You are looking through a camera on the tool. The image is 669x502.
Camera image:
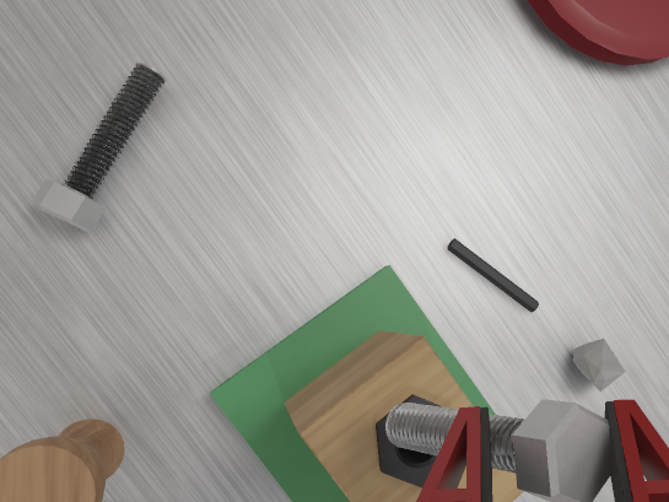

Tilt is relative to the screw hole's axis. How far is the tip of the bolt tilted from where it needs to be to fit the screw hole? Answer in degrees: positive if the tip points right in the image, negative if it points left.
-22°
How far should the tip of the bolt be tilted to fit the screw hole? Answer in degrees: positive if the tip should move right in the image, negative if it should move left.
+22°
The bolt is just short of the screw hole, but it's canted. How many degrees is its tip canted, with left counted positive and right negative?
+22°
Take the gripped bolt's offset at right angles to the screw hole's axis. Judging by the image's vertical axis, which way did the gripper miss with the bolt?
Up
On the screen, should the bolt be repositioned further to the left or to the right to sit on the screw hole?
It should be repositioned further to the right.
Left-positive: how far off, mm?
7.4 mm
